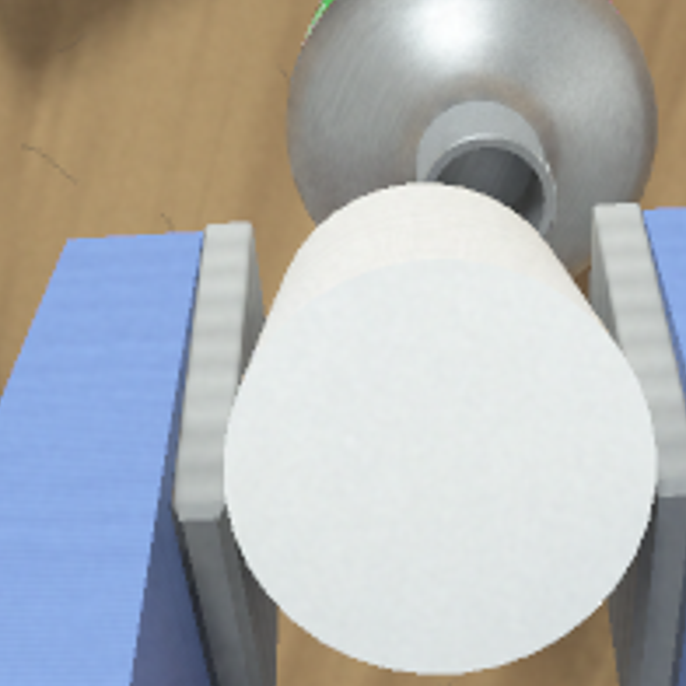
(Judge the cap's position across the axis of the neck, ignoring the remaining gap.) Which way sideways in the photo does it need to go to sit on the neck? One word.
right

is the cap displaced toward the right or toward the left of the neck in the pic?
toward the left

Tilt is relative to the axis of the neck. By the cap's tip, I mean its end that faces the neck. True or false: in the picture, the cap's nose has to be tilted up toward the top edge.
True

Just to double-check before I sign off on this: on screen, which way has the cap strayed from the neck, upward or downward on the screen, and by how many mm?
Upward, 2.9 mm
